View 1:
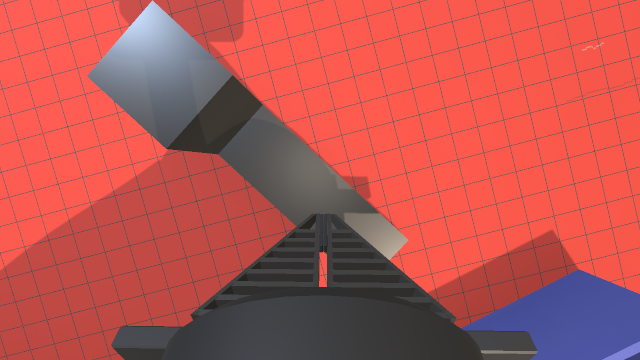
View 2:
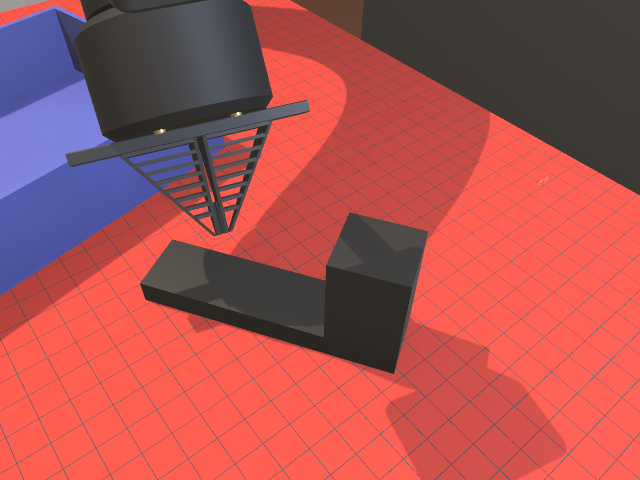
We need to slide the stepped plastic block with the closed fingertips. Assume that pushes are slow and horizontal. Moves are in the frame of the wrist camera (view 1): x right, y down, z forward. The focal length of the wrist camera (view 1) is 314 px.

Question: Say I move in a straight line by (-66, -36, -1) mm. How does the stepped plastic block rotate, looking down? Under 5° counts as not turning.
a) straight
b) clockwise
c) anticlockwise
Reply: b

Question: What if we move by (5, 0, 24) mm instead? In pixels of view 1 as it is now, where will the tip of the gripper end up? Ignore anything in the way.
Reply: (332, 211)

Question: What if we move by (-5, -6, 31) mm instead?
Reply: (313, 197)

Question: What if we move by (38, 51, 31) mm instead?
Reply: (398, 310)

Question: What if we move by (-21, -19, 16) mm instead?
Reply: (277, 171)
